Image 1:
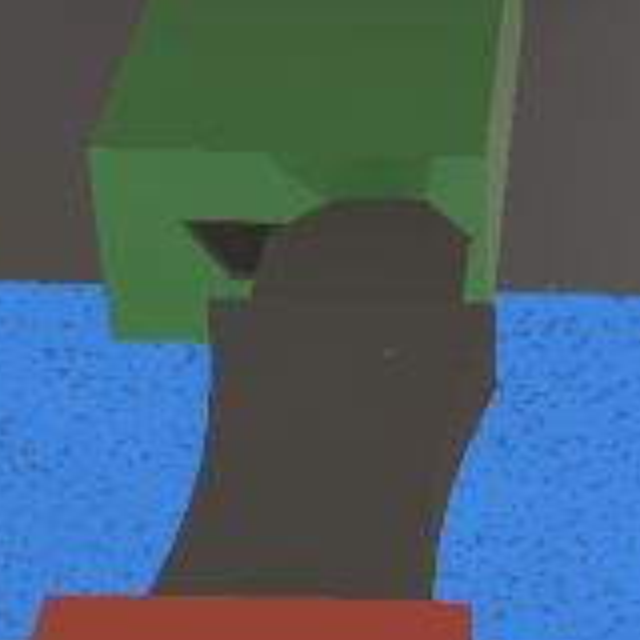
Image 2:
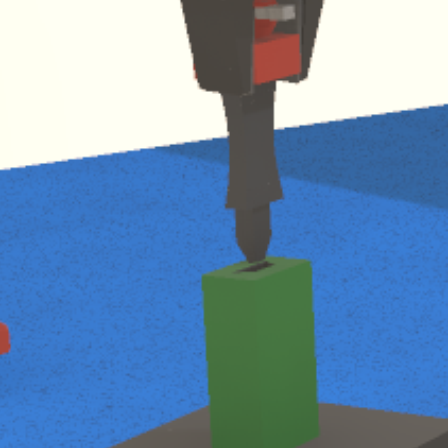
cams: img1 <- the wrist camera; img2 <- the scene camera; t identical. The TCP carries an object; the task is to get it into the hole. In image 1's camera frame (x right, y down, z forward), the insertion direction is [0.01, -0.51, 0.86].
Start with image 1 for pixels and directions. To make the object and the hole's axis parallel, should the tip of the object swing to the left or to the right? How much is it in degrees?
0 deg
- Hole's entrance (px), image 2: [256, 267]

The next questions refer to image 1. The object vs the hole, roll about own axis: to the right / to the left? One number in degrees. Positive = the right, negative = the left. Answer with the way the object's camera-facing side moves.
-1
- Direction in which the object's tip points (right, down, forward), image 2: [0.01, 0.95, 0.32]

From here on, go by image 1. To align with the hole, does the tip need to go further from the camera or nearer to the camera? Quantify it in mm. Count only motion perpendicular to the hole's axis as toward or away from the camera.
5.3 mm further

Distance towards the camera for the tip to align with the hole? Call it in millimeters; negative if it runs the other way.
-5.3
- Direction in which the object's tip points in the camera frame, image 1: [0.02, -0.52, 0.86]
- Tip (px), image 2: [258, 260]
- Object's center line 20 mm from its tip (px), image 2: [254, 187]

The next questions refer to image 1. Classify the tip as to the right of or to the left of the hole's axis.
Right

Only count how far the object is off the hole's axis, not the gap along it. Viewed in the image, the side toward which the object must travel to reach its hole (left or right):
Left
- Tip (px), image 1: [381, 208]
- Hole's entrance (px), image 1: [293, 251]
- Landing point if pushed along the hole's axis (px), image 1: [381, 207]
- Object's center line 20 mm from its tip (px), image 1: [345, 383]
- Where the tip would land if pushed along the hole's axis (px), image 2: [258, 261]
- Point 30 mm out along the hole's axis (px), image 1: [224, 532]
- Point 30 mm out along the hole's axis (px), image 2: [250, 155]
